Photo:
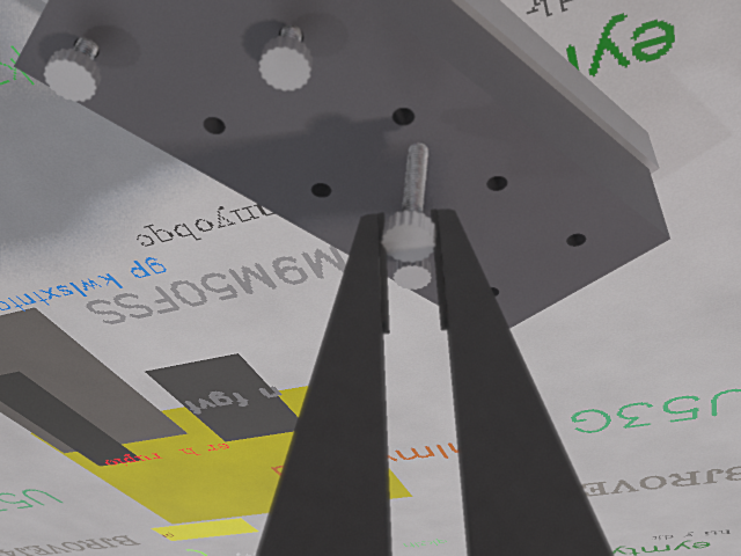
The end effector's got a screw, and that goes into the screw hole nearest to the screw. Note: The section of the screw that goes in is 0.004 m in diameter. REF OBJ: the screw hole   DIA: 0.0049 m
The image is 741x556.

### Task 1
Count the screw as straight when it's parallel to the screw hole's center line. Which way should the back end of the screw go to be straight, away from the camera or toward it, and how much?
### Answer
Away from the camera, 4 degrees.

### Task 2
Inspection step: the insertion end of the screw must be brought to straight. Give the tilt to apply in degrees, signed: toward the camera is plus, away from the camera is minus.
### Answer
4°

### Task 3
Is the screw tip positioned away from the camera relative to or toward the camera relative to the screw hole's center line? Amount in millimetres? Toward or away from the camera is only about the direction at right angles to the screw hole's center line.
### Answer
0 mm

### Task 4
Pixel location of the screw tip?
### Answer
(418, 150)

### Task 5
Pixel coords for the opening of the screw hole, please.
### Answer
(403, 116)

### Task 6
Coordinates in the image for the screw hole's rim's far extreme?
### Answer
(403, 125)

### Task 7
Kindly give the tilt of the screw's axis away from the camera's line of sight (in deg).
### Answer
37 deg

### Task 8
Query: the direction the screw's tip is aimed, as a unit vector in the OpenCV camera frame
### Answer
[0.11, -0.72, 0.68]

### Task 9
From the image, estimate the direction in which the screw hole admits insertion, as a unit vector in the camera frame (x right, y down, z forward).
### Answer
[0.03, -0.77, 0.64]

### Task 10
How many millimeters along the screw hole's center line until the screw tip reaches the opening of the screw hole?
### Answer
11 mm

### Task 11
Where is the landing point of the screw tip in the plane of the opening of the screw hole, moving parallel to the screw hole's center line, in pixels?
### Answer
(418, 117)

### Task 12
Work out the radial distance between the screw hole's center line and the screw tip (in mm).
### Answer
3 mm
